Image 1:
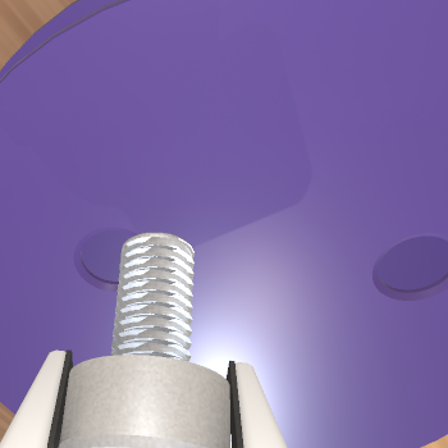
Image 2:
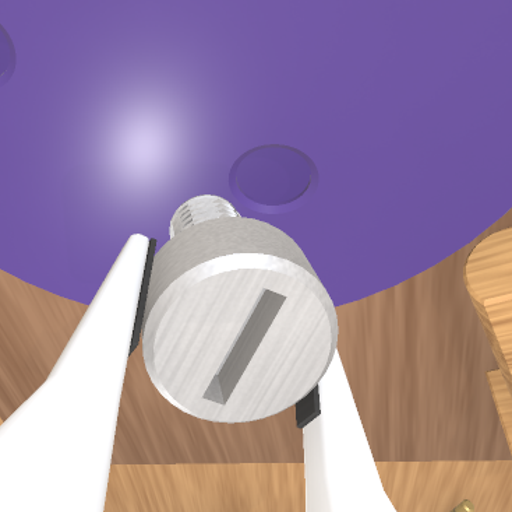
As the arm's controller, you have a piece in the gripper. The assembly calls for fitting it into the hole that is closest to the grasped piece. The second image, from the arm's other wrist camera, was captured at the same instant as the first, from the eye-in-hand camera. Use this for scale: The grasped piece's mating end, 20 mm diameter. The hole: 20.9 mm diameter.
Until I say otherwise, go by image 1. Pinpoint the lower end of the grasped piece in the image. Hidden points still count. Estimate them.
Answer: (157, 250)

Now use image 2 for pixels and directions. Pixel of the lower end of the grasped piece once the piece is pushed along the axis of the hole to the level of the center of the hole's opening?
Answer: (208, 196)

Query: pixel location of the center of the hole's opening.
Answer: (273, 180)

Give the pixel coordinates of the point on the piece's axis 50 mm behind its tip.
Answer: (237, 330)

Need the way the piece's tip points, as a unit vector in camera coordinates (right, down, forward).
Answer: [-0.08, -0.33, 0.94]

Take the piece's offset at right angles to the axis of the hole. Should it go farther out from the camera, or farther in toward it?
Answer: Farther in toward the camera, 6.6 mm.

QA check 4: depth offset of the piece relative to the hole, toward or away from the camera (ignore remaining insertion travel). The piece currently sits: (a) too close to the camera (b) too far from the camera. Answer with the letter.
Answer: b

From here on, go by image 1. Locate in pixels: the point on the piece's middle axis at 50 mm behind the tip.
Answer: (144, 438)

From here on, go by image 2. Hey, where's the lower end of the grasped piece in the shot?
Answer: (205, 226)

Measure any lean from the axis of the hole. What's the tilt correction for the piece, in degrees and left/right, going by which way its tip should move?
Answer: 11° right

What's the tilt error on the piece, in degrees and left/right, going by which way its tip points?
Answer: 11° left

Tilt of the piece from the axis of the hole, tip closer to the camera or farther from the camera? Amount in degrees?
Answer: farther, 19°

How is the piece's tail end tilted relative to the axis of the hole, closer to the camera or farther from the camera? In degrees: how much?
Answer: closer, 19°

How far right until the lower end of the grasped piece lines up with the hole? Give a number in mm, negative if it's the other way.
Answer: 18.2

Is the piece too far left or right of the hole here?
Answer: left

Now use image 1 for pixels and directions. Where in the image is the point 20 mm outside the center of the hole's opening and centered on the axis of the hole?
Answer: (107, 305)

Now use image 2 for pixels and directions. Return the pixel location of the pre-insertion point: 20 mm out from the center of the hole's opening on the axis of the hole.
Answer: (274, 230)

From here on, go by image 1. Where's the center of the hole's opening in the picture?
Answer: (114, 261)

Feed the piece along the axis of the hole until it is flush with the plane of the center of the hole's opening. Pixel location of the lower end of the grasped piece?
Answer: (158, 223)

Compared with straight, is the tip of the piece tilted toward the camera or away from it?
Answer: The tip is tilted 22° toward the camera.

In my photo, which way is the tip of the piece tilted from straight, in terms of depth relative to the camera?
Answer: Toward the camera
